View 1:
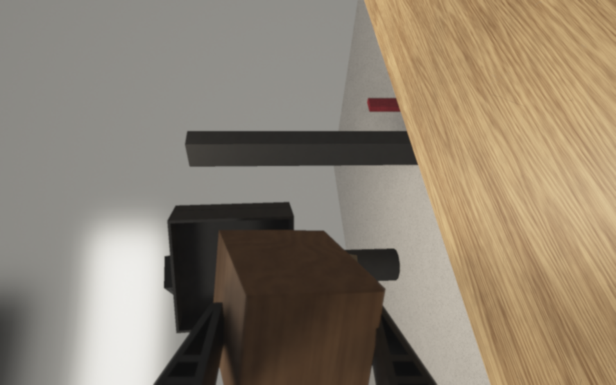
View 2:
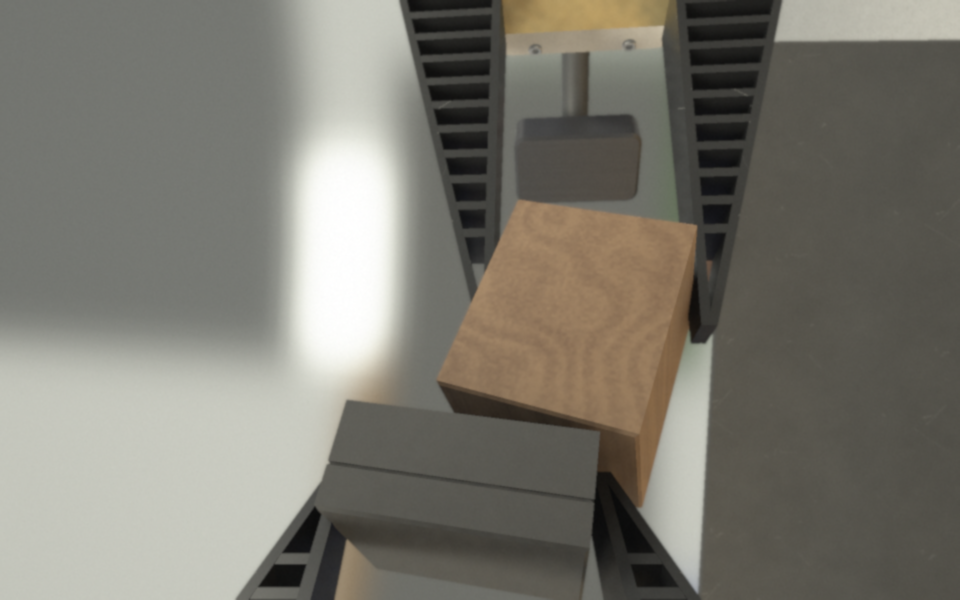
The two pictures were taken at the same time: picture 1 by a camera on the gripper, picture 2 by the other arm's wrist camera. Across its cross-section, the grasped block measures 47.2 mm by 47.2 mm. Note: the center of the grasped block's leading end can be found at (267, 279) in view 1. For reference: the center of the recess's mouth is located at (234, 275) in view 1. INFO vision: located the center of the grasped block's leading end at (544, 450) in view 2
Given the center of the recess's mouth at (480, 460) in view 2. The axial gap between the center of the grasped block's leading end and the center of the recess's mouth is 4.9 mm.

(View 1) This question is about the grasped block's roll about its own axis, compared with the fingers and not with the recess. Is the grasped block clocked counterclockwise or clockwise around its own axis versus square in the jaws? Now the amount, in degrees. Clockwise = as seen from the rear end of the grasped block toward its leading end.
6.9° clockwise
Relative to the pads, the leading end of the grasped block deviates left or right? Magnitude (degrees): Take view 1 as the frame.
18.0° left
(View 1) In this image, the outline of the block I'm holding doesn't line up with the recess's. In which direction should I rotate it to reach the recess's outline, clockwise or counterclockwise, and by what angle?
Counterclockwise, 6.6°.
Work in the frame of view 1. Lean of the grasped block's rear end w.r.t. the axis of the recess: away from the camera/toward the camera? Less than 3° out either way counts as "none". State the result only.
none
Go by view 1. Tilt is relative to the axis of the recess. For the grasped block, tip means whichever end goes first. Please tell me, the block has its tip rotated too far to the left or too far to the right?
Too far to the left.
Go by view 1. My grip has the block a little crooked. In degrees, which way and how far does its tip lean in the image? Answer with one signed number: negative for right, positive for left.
11.3°
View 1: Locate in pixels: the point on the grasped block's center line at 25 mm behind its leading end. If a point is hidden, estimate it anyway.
(283, 307)
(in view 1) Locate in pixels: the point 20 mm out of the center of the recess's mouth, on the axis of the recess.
(232, 297)
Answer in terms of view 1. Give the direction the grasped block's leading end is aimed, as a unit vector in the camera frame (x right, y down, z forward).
[-0.32, -0.26, 0.91]
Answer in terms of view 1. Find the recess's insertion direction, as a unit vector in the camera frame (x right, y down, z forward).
[-0.13, -0.26, 0.96]
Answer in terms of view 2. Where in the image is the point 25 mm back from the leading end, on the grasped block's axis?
(574, 364)
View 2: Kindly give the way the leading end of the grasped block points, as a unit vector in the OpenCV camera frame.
[-0.36, 0.80, -0.47]
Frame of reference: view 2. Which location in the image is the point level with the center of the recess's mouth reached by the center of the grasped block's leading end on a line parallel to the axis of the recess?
(542, 469)
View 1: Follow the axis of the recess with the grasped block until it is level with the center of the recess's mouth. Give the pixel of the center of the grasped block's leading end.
(267, 274)
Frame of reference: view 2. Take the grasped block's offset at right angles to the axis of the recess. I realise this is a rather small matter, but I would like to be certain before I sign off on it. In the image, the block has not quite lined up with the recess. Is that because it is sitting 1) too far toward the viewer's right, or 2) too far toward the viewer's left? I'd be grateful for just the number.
1
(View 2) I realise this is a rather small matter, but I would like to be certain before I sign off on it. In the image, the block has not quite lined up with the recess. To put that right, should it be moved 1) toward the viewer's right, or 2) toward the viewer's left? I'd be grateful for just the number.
2
